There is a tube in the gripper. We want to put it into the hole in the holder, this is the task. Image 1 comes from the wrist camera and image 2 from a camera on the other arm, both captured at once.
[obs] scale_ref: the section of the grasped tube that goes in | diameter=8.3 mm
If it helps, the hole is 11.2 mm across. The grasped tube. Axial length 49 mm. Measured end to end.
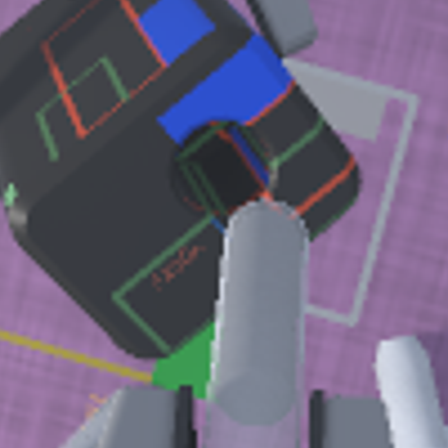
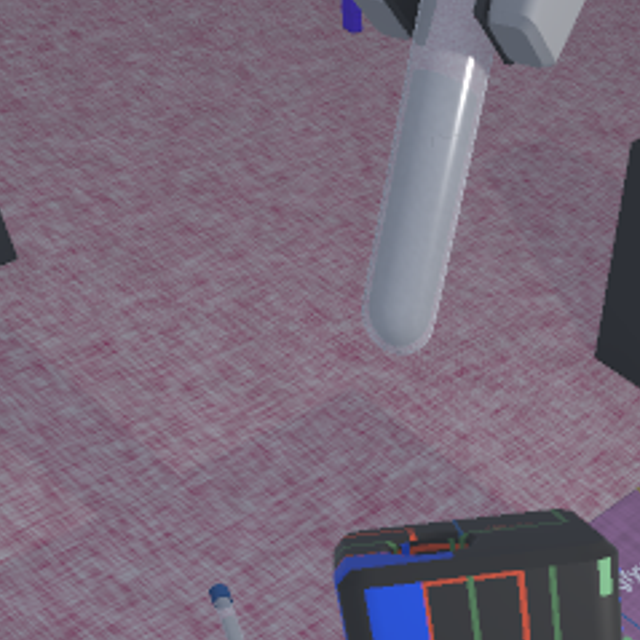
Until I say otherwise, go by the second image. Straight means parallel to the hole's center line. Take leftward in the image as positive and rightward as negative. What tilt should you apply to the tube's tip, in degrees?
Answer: -21.4°

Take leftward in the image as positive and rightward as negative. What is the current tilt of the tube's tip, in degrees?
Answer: 21.4°

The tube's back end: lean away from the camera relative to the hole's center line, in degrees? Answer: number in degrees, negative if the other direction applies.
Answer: +4.8

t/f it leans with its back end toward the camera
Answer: false

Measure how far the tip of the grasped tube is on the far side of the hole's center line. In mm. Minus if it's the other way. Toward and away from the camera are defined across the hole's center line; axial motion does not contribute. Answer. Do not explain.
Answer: -1.9

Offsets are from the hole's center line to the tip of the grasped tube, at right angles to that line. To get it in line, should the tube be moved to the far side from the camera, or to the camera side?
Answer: To the far side from the camera, 1.9 mm.
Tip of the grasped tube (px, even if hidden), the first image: [268, 218]
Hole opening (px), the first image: [223, 170]
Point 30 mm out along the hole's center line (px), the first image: [284, 266]
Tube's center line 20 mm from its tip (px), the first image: [259, 345]
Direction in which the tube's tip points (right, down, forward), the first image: [-0.04, -0.73, 0.68]
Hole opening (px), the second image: [429, 542]
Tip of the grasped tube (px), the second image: [390, 352]
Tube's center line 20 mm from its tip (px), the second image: [430, 161]
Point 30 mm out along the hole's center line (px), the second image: [392, 282]
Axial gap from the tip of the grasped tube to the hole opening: 22.9 mm
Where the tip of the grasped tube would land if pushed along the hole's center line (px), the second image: [420, 547]
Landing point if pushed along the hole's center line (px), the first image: [223, 150]
